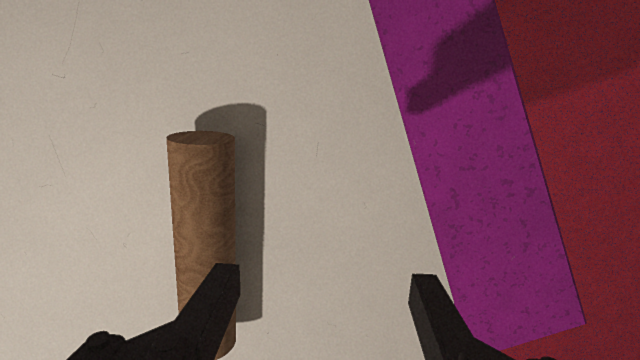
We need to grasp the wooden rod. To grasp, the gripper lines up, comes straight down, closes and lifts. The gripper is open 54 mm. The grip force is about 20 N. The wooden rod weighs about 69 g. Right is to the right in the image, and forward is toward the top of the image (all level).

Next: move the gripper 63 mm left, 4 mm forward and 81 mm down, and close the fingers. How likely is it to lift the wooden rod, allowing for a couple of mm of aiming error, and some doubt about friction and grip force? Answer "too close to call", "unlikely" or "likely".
likely

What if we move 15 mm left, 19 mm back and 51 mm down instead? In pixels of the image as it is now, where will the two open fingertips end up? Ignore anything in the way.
(238, 251) and (352, 257)

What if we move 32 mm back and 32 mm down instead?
(263, 299) and (389, 306)

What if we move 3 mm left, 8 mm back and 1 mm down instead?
(235, 299) and (399, 308)

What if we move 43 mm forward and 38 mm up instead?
(169, 195) and (473, 210)

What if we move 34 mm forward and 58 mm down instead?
(267, 138) and (389, 143)

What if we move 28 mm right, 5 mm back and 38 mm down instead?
(330, 240) and (458, 246)

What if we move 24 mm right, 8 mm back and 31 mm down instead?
(319, 252) and (452, 259)

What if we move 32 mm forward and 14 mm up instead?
(217, 201) and (430, 211)
